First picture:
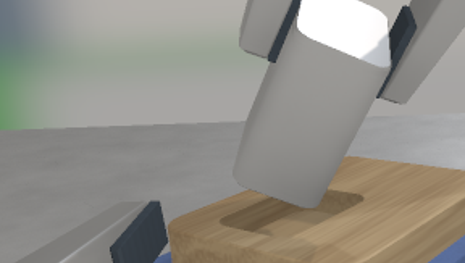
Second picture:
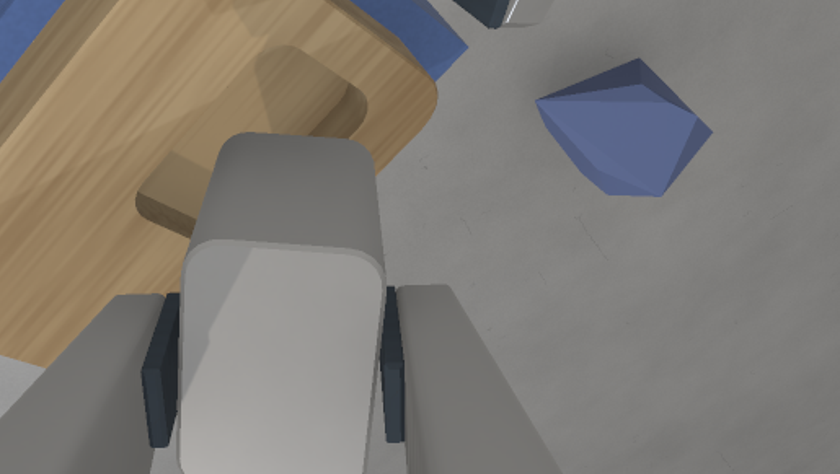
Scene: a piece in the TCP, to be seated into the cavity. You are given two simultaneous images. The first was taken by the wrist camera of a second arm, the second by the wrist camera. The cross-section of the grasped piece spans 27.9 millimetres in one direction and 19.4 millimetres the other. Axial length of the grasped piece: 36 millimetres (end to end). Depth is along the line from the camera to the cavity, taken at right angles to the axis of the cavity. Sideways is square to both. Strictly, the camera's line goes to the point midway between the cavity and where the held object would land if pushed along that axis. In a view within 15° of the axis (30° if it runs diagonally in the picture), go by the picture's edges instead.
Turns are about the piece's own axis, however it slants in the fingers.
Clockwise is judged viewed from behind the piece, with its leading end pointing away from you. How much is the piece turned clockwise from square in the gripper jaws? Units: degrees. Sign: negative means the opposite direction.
7
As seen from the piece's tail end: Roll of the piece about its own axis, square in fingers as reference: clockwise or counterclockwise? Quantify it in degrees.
7° clockwise
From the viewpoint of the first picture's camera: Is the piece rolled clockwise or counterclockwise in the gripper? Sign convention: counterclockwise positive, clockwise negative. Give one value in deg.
-7
